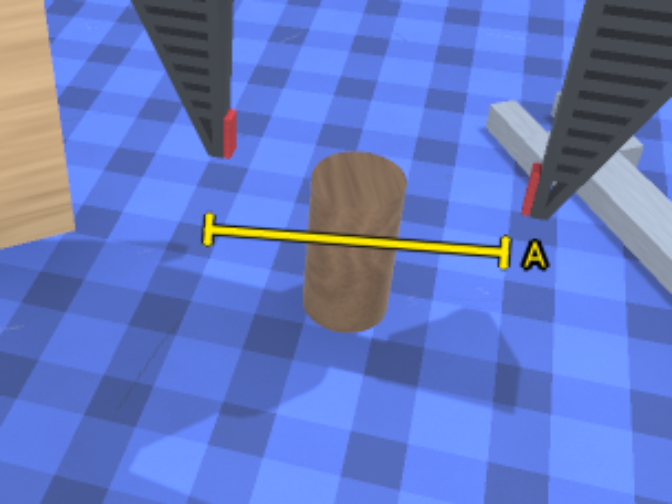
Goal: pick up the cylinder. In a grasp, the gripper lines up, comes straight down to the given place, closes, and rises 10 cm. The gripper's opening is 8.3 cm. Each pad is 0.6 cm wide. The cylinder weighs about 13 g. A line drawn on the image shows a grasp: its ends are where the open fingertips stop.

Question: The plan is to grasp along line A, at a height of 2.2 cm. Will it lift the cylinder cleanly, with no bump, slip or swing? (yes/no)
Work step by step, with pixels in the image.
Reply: Open fingertips: (208, 229) and (504, 252)
Way in: clear.
The fingers overlap it by 2.4 cm from their tips.
Width at the pads: 2.4 cm
Once gripped, the pads press on it head-on.
Weight: about 13 g
Center of mass: (351, 244), 0.2 cm horizontally from the middle of where it's gripped
The pads can hold that.
Answer: yes
